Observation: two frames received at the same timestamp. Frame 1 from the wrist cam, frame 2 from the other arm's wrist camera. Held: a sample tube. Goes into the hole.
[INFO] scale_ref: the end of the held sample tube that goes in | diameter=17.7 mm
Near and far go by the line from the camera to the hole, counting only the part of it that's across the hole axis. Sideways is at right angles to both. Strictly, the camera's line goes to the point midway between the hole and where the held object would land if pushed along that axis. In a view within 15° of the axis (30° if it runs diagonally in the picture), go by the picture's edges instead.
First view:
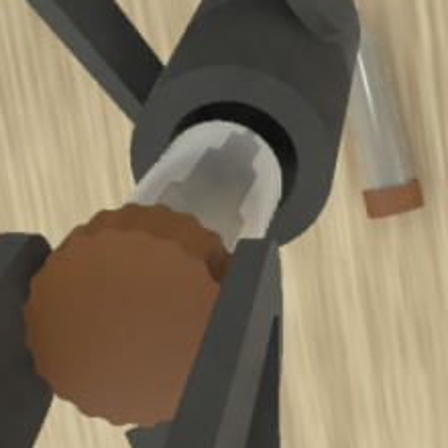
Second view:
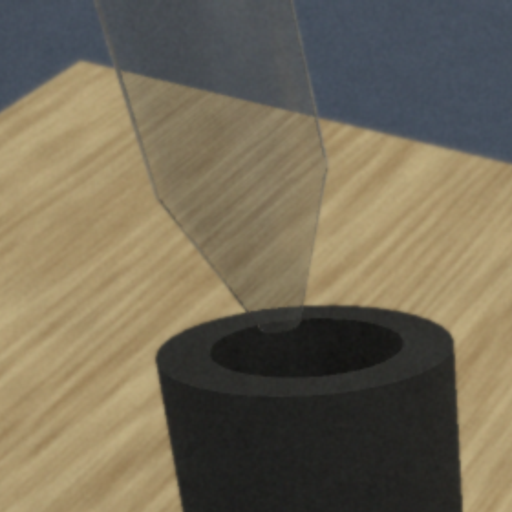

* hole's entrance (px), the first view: [232, 163]
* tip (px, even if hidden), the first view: [236, 156]
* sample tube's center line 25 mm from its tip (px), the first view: [211, 197]
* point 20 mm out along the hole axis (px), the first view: [212, 217]
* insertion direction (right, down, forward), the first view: [0.01, -0.49, 0.87]
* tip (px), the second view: [280, 324]
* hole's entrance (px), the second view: [307, 346]
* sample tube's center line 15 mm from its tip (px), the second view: [244, 186]
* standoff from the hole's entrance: 2.8 mm
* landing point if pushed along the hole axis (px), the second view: [283, 349]
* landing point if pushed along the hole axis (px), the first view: [239, 149]

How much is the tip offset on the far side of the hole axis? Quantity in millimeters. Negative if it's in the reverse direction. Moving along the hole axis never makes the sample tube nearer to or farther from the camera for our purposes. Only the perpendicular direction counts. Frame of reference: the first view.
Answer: -2.8

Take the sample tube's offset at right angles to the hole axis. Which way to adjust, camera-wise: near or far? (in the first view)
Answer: Far.

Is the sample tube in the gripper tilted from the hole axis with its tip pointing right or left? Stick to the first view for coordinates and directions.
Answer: right

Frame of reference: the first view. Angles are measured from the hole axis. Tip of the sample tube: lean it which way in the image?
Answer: Left

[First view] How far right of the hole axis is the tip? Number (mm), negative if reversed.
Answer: 0.3

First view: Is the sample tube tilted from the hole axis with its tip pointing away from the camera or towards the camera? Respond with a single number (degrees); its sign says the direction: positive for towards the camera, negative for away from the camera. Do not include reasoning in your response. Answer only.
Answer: -9

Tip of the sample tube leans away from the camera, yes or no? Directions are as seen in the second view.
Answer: Yes
